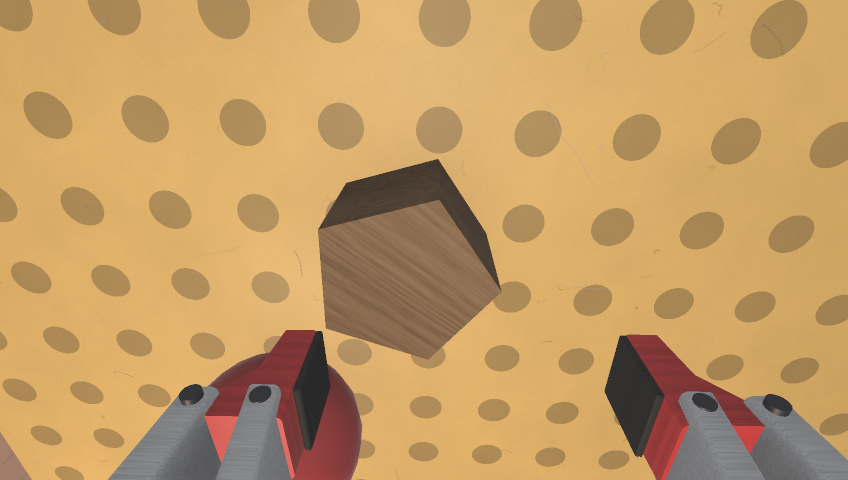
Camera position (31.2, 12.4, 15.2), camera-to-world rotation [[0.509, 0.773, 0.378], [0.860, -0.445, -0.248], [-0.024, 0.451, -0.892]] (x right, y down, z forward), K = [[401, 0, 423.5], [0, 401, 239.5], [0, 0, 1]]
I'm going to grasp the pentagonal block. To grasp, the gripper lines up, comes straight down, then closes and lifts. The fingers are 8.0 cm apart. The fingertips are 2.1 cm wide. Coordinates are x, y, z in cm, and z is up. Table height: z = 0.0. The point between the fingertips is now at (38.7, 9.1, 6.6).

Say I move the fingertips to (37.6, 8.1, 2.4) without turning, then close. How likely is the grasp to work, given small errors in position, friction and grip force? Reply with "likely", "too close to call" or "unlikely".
likely

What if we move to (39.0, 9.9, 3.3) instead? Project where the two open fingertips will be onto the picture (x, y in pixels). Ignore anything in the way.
(370, 289) and (597, 292)

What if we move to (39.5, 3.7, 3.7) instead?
(247, 370) and (452, 374)
